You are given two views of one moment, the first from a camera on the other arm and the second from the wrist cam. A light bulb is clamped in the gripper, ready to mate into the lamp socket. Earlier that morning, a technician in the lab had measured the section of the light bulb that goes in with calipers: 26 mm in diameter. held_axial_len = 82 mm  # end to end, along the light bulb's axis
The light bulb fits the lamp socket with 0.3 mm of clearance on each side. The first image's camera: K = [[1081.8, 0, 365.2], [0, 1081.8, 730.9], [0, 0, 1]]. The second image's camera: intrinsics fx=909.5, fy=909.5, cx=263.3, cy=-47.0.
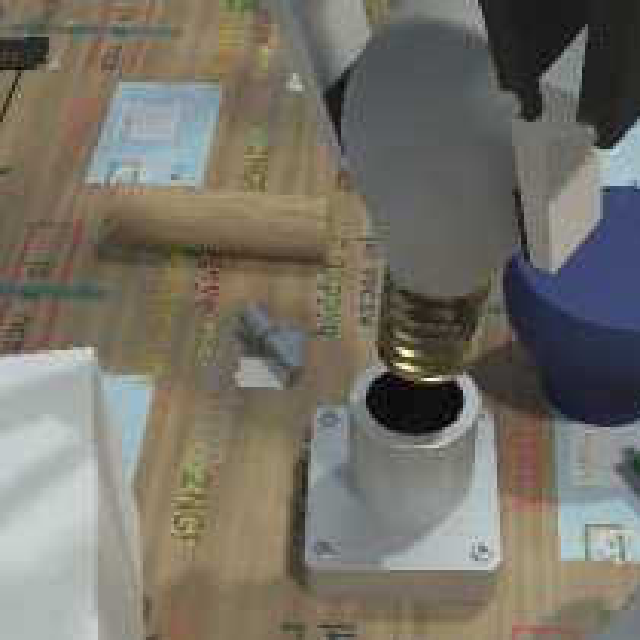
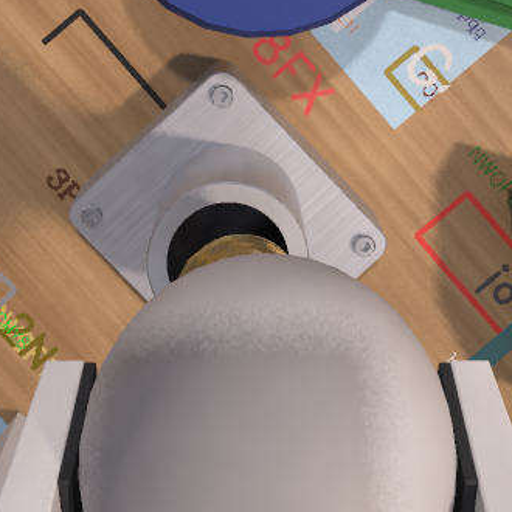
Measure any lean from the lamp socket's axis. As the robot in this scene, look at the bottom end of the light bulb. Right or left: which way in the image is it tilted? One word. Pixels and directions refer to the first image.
left

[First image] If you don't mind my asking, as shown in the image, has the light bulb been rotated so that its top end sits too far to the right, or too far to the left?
Its top end sits 5.5° too far to the right.

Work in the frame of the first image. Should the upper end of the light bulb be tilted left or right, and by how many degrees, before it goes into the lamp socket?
Left, 5.5 degrees

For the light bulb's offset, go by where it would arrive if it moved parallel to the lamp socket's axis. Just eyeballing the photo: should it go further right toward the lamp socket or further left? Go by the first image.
It should go further left.

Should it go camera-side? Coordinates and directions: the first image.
No.

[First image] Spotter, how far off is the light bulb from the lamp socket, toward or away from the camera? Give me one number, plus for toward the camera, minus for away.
+1.5 mm

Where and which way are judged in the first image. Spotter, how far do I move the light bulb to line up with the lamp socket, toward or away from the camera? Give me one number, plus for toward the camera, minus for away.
-1.5 mm
